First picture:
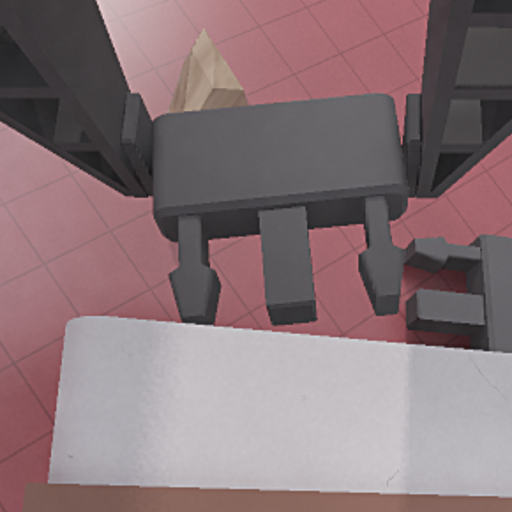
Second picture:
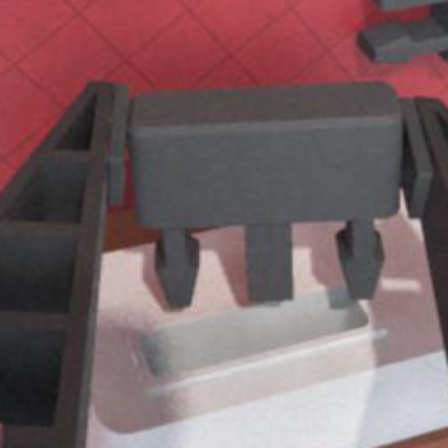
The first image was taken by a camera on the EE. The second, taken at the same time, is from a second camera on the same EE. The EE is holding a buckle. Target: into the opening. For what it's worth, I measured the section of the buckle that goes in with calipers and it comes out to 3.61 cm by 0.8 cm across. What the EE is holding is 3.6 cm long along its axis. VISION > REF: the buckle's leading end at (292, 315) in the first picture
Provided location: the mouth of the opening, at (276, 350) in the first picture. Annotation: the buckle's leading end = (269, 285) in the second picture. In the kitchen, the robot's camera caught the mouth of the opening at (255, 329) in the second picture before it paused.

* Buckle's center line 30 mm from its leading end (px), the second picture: (263, 135)
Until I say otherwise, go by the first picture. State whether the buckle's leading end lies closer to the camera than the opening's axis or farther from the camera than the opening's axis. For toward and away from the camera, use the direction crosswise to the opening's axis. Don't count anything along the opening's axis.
Farther
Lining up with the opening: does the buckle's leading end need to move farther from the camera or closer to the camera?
Closer
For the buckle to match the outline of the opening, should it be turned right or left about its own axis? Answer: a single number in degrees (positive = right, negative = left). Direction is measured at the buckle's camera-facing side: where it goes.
19
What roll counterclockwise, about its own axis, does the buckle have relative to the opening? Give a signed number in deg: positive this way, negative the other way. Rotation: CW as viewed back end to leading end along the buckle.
-19
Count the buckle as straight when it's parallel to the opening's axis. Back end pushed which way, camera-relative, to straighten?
Toward the camera.
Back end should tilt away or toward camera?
toward
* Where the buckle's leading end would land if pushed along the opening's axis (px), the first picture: (292, 356)
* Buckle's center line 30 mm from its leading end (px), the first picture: (277, 148)
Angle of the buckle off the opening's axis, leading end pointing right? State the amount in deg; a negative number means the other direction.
5
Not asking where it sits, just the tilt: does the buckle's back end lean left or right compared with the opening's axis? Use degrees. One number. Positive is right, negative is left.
-5
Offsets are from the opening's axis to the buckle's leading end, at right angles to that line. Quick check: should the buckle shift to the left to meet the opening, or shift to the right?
It should shift to the left.
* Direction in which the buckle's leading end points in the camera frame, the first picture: [0.11, 0.92, -0.38]
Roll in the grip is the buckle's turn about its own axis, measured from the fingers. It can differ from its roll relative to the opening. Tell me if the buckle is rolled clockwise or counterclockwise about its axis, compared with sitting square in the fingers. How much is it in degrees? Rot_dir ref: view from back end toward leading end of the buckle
0 degrees
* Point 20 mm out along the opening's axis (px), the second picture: (264, 238)
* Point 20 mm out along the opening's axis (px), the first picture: (279, 225)
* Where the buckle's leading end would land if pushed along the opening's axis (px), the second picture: (266, 314)
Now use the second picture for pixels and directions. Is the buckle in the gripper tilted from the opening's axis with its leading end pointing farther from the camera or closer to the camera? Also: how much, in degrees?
Closer, 2 degrees
